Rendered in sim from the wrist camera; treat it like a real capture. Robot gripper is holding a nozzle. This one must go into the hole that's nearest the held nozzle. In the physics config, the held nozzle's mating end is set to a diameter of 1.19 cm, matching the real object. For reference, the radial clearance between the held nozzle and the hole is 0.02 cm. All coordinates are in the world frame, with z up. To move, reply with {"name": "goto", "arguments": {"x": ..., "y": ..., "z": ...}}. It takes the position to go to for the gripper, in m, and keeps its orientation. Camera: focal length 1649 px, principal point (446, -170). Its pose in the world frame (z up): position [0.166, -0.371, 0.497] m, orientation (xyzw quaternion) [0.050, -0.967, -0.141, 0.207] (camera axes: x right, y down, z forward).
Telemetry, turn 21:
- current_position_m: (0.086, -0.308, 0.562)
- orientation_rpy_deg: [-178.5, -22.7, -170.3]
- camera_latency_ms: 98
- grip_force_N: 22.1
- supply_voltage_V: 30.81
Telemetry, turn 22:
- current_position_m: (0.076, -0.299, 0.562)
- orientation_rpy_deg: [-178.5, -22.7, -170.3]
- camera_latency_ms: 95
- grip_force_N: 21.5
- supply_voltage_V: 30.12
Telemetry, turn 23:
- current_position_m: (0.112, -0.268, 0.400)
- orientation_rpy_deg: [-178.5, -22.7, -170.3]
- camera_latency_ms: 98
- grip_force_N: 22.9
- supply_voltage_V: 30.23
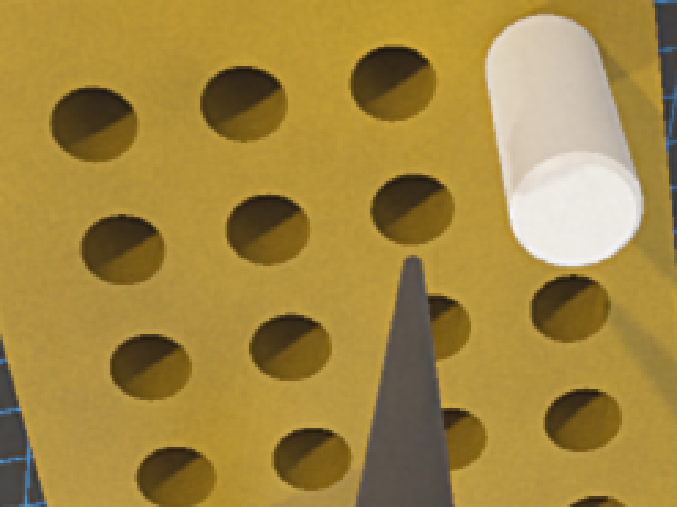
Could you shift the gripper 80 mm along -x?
{"name": "goto", "arguments": {"x": 0.032, "y": -0.268, "z": 0.400}}
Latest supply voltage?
30.23 V
